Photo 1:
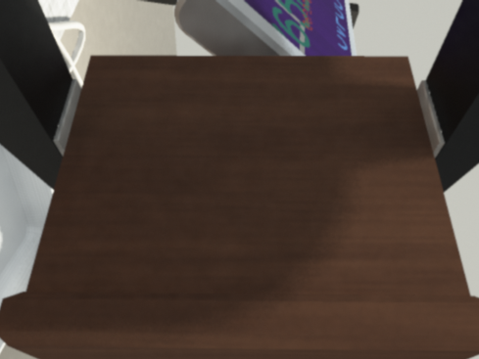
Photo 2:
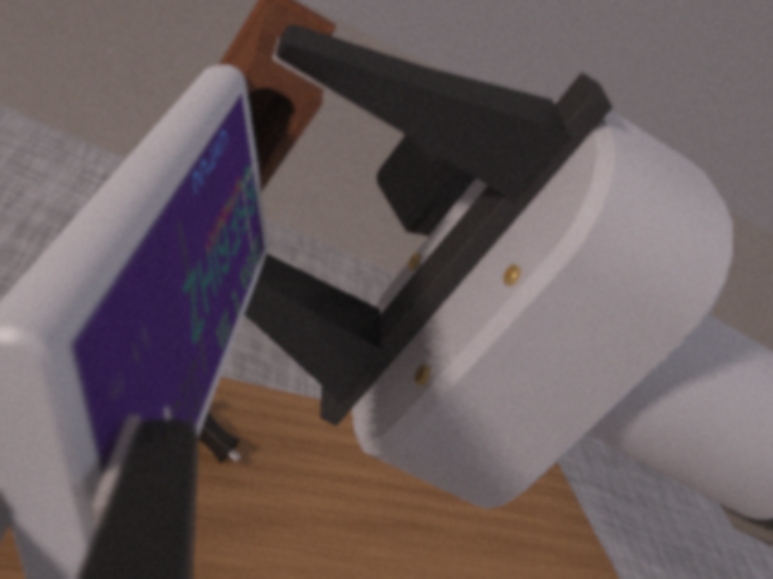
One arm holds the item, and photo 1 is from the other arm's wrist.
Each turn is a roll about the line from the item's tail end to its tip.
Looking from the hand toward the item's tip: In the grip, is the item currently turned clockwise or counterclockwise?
Counterclockwise
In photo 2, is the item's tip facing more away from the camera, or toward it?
Away
